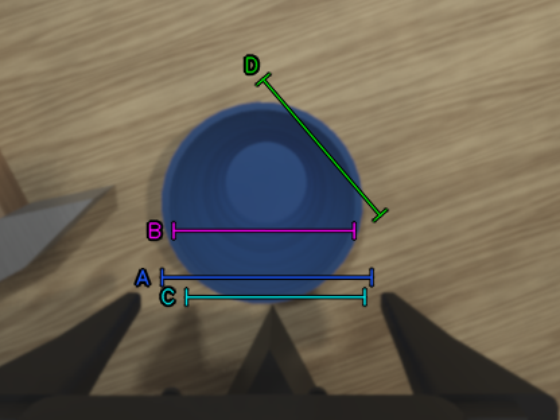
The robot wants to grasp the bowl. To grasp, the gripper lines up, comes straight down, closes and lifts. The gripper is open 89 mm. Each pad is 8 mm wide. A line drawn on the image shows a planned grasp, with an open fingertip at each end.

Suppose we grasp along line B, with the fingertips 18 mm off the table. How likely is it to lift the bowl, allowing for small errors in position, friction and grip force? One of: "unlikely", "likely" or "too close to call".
likely
